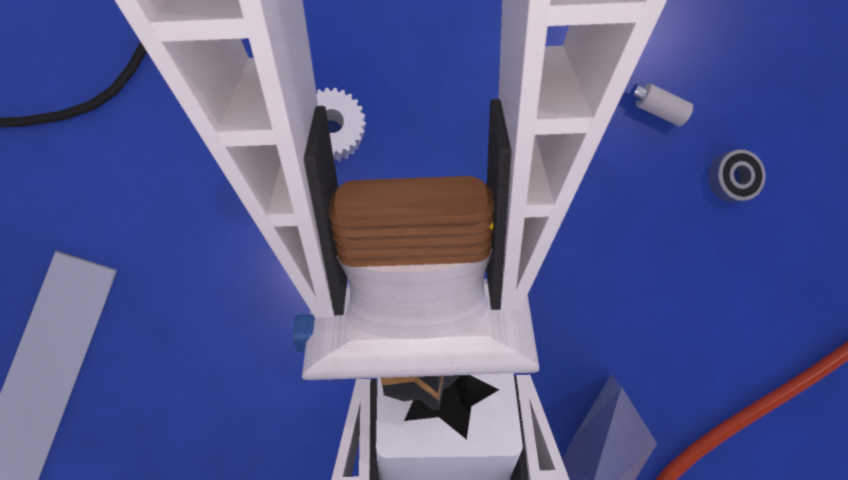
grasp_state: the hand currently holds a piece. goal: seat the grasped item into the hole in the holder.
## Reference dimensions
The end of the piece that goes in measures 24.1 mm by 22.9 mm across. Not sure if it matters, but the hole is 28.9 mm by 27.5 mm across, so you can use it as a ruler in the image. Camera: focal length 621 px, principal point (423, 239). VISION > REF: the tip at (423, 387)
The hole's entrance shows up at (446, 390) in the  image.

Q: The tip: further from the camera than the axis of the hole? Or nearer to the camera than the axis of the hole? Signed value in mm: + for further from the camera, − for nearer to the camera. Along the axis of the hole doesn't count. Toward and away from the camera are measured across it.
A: -1.1
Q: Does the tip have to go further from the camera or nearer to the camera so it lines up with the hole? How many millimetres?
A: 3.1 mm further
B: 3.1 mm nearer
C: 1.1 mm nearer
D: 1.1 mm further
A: D
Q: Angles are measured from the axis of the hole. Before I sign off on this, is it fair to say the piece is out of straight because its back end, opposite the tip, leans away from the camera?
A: Yes
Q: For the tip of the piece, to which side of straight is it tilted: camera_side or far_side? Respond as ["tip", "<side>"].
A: ["tip", "camera_side"]
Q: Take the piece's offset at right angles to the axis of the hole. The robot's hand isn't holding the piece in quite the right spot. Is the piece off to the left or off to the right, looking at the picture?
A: It's off to the left.
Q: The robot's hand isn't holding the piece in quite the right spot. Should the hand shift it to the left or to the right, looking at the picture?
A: It should shift it to the right.
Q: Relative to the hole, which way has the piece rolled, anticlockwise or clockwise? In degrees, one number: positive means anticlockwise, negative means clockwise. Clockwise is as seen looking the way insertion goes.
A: 0
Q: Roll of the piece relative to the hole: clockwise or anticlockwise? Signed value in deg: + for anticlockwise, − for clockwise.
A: 0
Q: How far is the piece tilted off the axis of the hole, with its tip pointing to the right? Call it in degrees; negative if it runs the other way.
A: 4
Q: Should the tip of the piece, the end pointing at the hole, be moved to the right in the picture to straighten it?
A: No
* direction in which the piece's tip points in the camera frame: [0.03, 0.66, 0.75]
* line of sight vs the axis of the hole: 26°
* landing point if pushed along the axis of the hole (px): (423, 391)
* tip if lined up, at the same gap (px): (447, 386)
